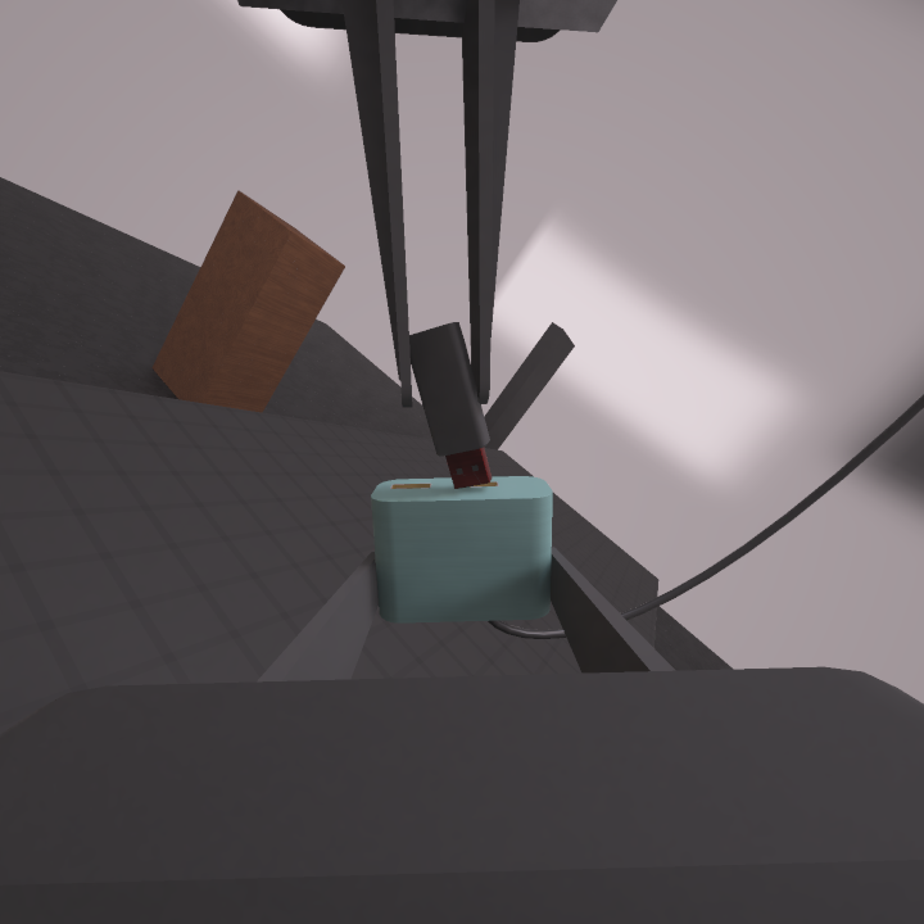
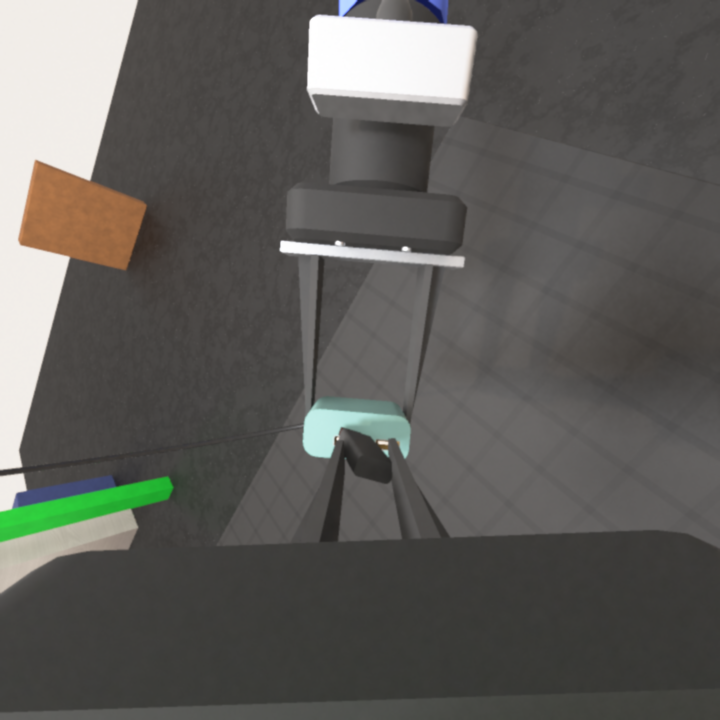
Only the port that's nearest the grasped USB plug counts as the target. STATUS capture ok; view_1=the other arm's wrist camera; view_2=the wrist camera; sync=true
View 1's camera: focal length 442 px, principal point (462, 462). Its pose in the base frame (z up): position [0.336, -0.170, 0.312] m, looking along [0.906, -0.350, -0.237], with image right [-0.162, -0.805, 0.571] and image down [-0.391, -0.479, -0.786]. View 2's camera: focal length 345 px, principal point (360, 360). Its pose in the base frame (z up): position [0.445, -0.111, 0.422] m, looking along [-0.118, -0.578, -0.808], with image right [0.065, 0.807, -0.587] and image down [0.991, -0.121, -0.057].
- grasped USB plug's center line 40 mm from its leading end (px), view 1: (440, 361)
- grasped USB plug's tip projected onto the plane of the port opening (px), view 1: (473, 488)
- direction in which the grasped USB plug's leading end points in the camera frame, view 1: [0.26, 0.94, 0.22]
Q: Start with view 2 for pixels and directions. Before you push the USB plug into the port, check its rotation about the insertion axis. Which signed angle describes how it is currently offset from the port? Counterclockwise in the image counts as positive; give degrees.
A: -15°
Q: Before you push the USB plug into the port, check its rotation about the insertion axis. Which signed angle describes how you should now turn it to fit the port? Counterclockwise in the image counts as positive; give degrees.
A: +15°
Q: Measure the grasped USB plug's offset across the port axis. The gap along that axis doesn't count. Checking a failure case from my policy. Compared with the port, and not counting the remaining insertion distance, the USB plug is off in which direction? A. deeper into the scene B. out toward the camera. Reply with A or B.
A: B
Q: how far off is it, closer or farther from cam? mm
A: closer, 5 mm
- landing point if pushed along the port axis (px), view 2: (349, 432)
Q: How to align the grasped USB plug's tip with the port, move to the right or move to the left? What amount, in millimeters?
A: left, 2 mm
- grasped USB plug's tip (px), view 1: (473, 484)
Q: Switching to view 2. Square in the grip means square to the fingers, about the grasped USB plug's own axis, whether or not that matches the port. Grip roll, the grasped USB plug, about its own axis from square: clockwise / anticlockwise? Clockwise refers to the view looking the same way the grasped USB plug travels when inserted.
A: clockwise
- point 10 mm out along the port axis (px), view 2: (344, 447)
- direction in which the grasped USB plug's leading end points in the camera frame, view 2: [-0.23, -0.08, 0.97]
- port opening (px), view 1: (478, 484)
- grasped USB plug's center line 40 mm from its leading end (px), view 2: (368, 461)
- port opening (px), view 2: (345, 441)
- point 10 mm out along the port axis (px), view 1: (477, 455)
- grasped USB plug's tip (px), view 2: (349, 433)
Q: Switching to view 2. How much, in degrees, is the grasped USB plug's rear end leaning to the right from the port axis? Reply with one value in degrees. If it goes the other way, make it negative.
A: 13
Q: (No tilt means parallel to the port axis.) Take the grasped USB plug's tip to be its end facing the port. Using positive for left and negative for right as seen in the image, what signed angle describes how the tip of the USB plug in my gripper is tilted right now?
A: 13°
